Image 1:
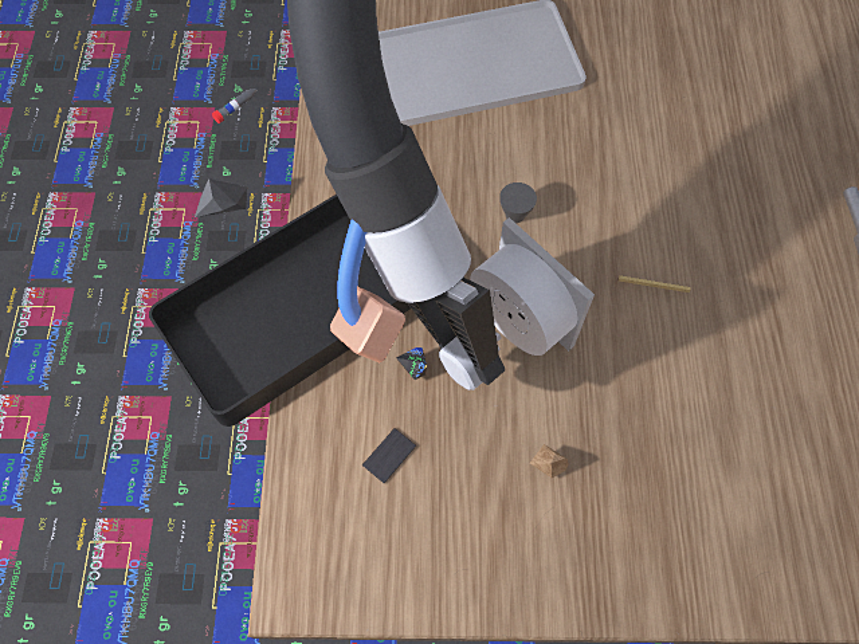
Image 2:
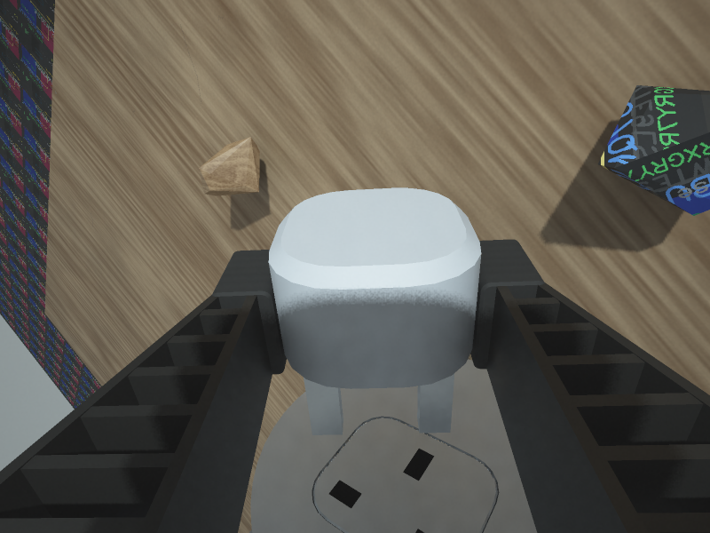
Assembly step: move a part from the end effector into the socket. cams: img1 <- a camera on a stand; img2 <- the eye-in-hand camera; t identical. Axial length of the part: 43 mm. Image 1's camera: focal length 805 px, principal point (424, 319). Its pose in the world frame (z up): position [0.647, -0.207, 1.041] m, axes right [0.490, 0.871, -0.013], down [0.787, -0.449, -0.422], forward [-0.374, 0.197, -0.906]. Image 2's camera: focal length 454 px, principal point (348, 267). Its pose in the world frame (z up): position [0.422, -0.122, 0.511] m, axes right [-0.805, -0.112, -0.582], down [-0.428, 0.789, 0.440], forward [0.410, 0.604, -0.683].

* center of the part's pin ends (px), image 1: (494, 338)
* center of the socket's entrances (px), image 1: (510, 311)
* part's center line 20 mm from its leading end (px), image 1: (476, 353)
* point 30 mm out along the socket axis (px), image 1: (483, 334)
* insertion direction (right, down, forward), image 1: [0.75, -0.61, 0.27]
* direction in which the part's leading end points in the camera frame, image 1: [0.75, -0.61, 0.27]
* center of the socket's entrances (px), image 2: (404, 486)
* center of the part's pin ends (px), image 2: (379, 394)
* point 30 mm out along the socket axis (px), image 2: (404, 398)
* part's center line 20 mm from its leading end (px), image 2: (376, 323)
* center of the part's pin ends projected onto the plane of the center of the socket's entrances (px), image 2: (382, 466)
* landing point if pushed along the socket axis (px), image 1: (517, 319)
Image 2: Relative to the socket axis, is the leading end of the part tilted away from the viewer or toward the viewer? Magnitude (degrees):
0°
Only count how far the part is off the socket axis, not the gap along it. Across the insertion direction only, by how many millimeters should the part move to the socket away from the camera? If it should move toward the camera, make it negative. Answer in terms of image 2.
-5.5 mm
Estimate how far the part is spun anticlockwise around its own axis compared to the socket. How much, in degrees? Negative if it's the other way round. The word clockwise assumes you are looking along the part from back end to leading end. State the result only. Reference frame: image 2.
34
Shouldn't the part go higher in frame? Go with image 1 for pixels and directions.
Yes
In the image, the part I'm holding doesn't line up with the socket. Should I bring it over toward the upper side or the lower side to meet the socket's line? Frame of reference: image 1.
upper
